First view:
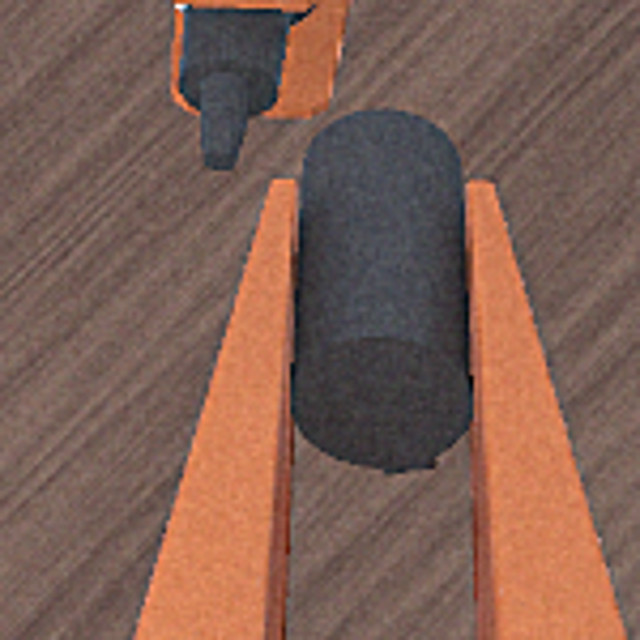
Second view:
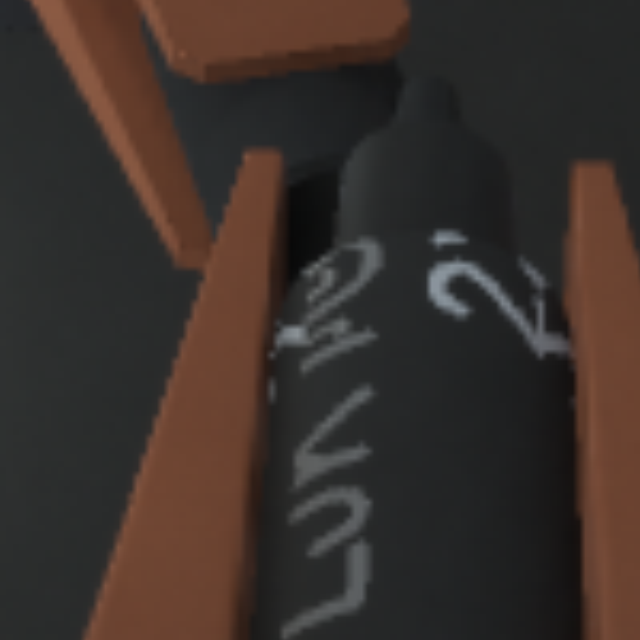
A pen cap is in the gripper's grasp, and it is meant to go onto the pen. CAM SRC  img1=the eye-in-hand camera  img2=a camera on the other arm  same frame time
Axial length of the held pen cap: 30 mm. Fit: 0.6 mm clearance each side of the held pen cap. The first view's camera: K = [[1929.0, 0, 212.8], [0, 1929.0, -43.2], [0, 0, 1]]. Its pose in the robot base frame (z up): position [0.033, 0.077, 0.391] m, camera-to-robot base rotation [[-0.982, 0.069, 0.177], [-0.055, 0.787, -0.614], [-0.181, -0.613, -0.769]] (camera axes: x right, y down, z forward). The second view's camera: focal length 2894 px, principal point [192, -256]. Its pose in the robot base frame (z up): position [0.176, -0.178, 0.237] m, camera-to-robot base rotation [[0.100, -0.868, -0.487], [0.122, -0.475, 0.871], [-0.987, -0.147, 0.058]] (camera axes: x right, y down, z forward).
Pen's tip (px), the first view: [219, 161]
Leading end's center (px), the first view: [381, 170]
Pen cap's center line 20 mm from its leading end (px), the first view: [381, 316]
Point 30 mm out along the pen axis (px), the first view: [184, 437]
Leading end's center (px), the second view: [334, 246]
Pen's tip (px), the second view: [428, 96]
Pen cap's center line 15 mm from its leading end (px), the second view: [282, 119]
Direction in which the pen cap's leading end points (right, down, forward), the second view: [0.21, 0.47, -0.86]
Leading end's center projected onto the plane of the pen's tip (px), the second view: [331, 286]
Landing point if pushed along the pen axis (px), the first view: [384, 134]
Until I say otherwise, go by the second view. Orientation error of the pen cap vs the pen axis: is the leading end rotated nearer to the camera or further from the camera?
Nearer
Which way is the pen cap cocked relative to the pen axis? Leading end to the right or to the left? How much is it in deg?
17° right
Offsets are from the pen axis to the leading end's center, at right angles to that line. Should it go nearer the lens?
Yes
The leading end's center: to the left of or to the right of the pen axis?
Left
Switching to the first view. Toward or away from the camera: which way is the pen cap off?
Toward the camera
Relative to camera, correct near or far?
Far
